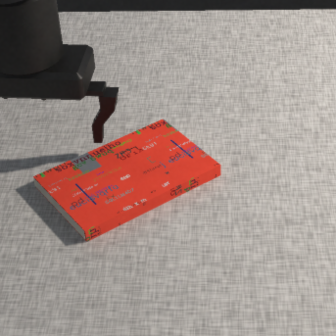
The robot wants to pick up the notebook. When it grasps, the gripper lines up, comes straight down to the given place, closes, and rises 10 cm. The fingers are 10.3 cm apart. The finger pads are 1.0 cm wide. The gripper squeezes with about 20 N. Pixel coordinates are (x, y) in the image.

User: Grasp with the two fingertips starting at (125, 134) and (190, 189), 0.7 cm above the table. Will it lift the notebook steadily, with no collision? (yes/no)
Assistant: yes
